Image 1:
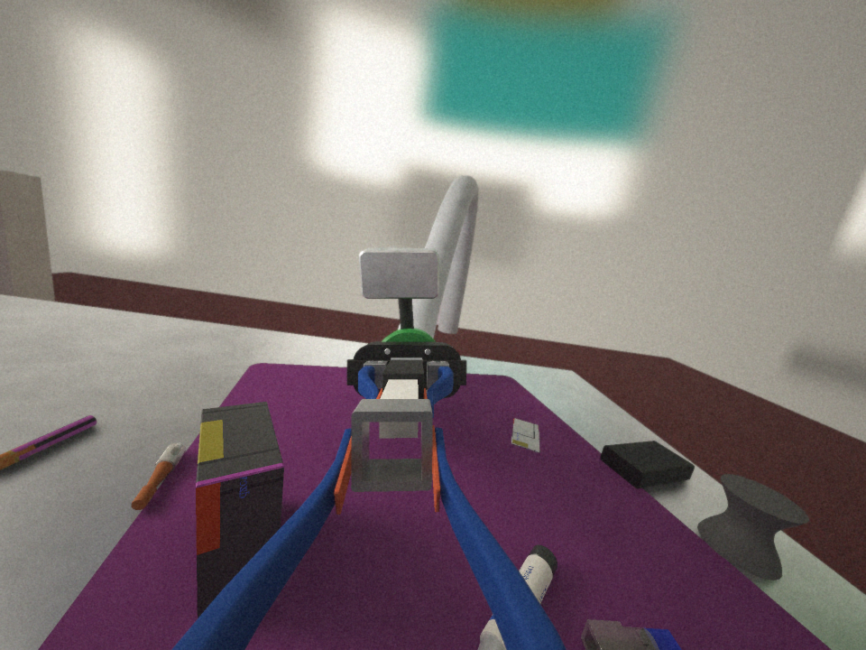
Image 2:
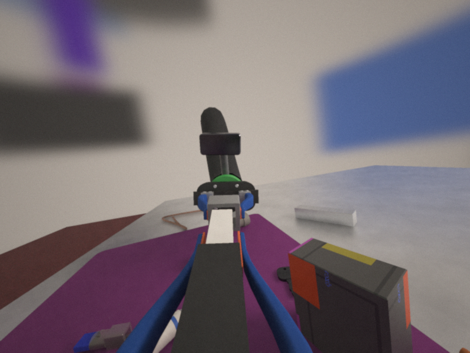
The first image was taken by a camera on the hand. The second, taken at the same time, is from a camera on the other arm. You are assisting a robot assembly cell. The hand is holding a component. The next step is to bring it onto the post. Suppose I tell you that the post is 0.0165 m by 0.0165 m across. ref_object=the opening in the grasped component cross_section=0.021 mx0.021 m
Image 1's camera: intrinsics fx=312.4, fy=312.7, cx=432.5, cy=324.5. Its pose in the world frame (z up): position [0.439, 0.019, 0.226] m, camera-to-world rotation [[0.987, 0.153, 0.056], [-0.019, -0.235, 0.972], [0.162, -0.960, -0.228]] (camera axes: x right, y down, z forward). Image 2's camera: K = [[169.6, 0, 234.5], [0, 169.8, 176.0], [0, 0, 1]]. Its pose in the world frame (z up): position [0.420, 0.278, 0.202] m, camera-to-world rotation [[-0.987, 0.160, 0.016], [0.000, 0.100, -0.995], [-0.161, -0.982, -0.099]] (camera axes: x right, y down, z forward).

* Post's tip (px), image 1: (398, 418)
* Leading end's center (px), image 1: (395, 433)
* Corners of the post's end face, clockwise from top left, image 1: (379, 399), (418, 399), (417, 437), (379, 438)
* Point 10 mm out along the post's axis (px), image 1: (397, 427)
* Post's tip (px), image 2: (222, 218)
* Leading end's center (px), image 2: (224, 218)
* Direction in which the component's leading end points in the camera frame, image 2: [0.03, 0.31, -0.95]
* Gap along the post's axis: 6.6 mm
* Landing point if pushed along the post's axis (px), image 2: (223, 222)
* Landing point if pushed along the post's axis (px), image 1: (396, 427)
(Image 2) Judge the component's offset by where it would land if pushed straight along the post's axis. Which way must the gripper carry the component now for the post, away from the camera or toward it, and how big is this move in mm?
Toward the camera, 3.7 mm.
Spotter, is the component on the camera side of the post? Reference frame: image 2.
No
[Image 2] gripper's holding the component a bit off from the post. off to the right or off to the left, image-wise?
to the right
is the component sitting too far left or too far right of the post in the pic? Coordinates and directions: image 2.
too far right
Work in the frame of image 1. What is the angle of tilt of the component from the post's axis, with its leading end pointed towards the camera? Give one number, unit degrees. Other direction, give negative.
0.0
